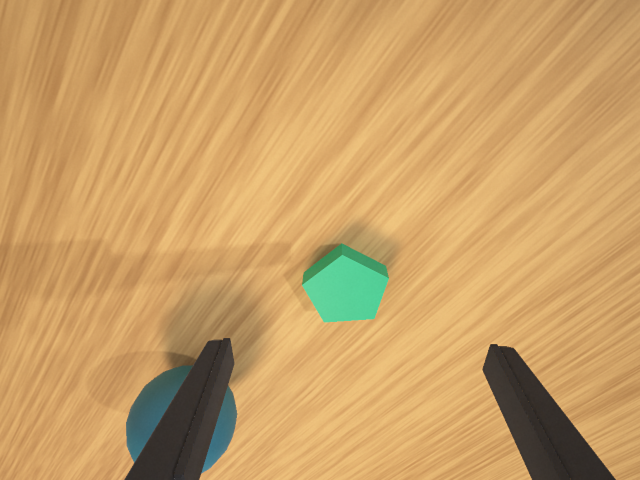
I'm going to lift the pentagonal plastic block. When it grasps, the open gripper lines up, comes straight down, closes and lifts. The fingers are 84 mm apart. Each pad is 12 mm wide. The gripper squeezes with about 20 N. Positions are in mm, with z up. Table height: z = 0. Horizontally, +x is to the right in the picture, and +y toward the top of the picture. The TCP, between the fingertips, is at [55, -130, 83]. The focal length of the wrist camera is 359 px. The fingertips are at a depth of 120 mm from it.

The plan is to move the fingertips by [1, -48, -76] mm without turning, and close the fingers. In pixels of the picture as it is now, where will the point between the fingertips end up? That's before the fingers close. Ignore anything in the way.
[348, 312]

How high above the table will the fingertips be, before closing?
6 mm

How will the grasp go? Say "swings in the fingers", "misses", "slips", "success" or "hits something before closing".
success
